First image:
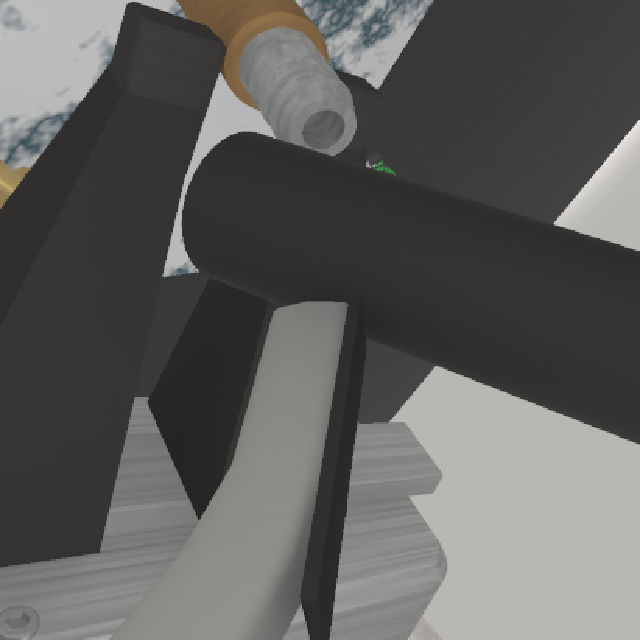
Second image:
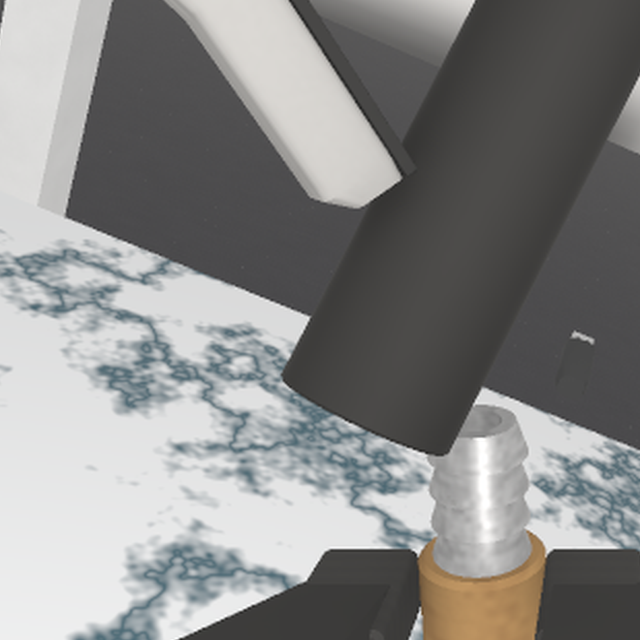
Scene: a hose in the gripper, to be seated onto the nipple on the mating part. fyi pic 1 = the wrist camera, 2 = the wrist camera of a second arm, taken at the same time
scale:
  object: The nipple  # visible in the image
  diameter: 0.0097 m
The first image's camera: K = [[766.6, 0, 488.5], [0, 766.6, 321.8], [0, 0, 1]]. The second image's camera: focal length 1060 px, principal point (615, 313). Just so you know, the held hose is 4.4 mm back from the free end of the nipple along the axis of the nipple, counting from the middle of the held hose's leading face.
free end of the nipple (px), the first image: (323, 129)
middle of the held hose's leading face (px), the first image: (236, 206)
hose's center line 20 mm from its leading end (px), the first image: (404, 265)
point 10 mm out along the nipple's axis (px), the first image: (360, 182)
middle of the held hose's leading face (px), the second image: (364, 416)
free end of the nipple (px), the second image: (476, 420)
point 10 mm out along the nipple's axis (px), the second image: (471, 320)
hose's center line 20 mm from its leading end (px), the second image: (471, 208)
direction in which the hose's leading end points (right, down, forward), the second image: [-0.45, 0.89, -0.06]
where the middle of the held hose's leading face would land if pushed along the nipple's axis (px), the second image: (368, 462)
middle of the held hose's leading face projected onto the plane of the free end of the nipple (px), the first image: (223, 182)
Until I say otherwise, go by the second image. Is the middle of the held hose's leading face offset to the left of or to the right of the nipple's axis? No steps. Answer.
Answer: left
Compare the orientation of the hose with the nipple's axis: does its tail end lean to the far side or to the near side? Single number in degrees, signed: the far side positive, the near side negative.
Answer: 17
